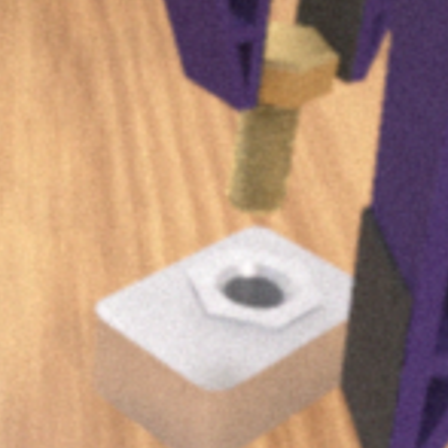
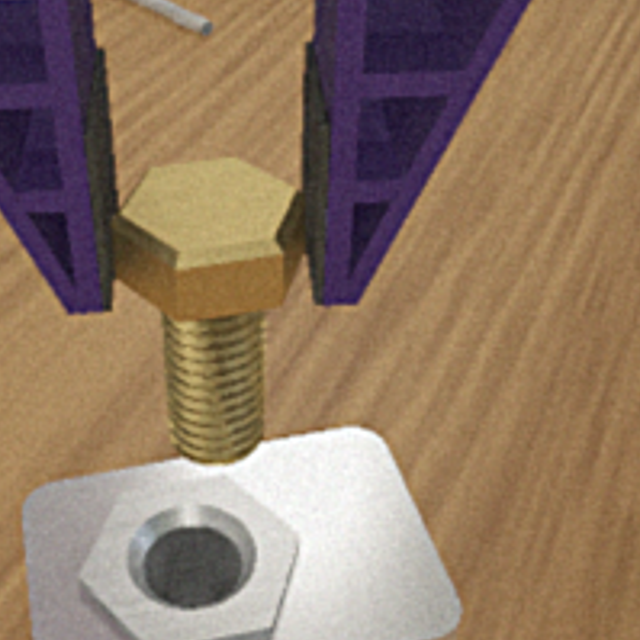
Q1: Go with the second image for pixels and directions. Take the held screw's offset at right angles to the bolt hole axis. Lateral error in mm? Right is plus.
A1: 3.8 mm

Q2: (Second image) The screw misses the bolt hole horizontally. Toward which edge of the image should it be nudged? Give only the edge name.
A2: left
